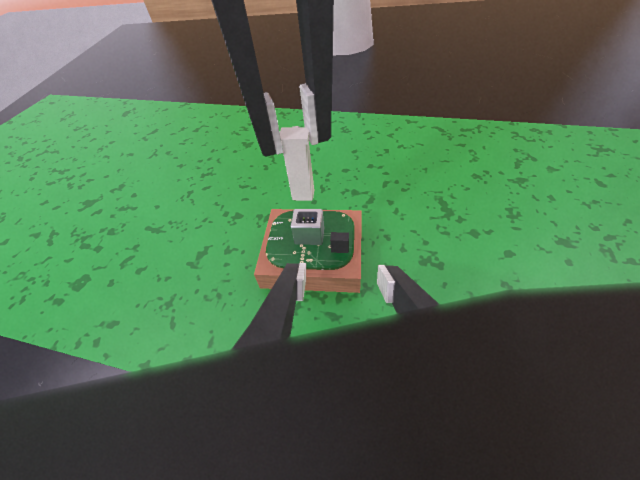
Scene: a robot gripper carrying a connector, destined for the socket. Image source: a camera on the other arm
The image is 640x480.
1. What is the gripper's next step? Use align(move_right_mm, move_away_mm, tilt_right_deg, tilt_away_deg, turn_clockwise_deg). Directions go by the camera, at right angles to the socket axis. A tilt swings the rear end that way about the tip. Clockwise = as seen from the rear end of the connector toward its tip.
align(0.0, 0.0, 0, 0, 0)

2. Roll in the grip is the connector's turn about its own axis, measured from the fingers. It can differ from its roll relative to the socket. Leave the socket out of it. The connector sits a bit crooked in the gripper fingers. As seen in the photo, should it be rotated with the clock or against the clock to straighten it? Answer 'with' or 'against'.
against

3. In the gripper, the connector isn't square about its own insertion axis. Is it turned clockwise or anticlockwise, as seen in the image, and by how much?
clockwise, 24°

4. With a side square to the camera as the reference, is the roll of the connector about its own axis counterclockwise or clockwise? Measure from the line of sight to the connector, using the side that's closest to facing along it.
Clockwise

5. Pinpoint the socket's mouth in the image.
(306, 217)

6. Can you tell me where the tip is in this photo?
(303, 195)

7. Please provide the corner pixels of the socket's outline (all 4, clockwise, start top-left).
(297, 211), (318, 211), (316, 223), (295, 223)

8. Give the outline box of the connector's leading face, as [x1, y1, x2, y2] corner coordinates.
[292, 189, 314, 201]

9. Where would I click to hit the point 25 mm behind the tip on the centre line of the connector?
(295, 141)

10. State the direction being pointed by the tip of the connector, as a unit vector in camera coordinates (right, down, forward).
[0.07, 0.63, 0.77]

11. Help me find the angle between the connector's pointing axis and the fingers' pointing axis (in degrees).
0 deg

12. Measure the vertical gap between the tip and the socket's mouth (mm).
13.1 mm

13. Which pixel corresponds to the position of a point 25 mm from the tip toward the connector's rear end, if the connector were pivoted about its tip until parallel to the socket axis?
(295, 141)

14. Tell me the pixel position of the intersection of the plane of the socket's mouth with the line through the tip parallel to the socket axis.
(306, 217)

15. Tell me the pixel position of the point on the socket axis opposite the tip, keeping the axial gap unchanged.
(303, 195)

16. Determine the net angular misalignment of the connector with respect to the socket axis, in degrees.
0 deg
